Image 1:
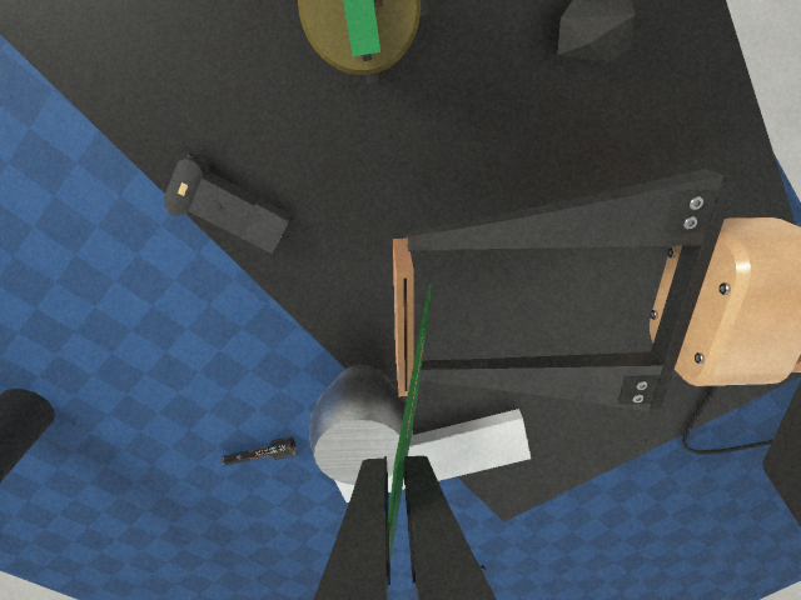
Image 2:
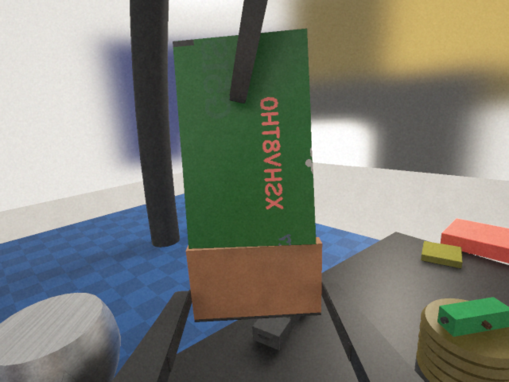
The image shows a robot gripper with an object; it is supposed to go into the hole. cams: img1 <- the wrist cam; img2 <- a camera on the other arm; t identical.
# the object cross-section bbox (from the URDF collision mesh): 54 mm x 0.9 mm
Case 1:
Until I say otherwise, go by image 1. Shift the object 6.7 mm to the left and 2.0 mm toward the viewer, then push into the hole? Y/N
No. Tilt the object's rear end 11.1° to the right, pivoting on its tip. Roll it 5.3° anticlockwise, as seen from its rear end. Then make that move, and push it straight in.
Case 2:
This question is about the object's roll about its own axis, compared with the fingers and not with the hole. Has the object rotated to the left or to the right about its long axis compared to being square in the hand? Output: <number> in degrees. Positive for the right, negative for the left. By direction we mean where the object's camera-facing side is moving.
6.3
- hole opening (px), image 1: (405, 338)
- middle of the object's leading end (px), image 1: (423, 343)
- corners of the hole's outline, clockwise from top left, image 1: (403, 280), (406, 280), (407, 389), (404, 389)
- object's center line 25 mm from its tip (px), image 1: (416, 382)
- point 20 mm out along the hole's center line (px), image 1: (409, 368)
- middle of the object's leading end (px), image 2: (251, 246)
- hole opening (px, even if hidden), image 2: (254, 243)
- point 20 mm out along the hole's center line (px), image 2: (251, 201)
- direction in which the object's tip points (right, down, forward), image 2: [0.06, 1.00, 0.08]
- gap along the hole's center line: 2.2 mm
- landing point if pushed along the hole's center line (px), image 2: (251, 251)
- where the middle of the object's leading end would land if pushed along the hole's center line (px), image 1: (422, 340)
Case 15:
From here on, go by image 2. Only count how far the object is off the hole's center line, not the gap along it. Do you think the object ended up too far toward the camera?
Yes
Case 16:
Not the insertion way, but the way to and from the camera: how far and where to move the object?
6.9 mm farther from the camera
